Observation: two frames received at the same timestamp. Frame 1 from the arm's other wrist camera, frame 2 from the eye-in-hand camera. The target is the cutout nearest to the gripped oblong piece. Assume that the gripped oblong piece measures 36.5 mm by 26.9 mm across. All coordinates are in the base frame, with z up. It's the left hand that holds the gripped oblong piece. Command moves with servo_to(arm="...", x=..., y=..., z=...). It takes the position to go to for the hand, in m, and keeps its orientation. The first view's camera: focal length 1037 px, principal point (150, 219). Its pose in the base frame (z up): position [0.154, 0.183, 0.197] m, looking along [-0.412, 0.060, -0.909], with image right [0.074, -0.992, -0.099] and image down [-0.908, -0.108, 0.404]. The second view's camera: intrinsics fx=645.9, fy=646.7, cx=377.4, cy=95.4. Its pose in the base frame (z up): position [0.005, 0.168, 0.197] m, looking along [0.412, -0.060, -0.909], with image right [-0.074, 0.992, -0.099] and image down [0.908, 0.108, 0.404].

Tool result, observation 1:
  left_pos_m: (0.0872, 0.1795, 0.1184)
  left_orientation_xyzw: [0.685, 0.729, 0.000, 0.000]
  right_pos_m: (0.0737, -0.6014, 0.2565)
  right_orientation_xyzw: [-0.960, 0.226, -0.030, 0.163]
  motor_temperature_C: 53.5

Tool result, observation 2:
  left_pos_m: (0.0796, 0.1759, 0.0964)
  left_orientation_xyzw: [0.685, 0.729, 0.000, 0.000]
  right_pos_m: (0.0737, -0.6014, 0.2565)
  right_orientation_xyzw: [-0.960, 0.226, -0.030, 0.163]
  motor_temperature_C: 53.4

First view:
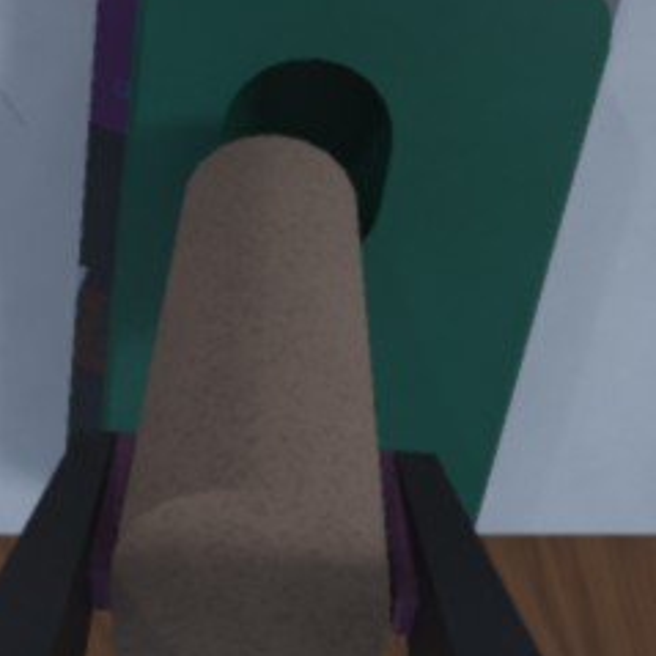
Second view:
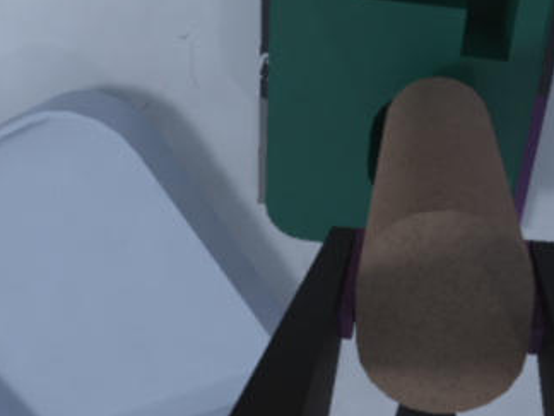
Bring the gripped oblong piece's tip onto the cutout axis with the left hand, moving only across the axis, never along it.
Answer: servo_to(arm="left", x=0.0884, y=0.1713, z=0.0964)

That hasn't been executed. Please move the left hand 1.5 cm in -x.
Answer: servo_to(arm="left", x=0.0646, y=0.1759, z=0.0964)
